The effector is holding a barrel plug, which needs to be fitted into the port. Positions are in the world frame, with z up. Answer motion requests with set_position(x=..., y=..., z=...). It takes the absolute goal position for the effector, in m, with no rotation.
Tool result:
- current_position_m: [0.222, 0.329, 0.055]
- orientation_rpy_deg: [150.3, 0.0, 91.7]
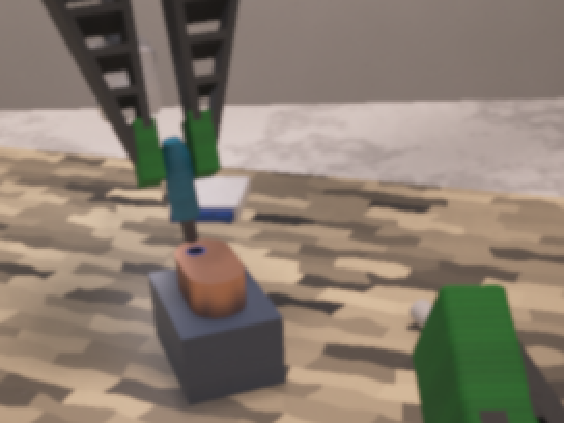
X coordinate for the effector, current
0.222 m

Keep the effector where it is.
set_position(x=0.222, y=0.329, z=0.055)
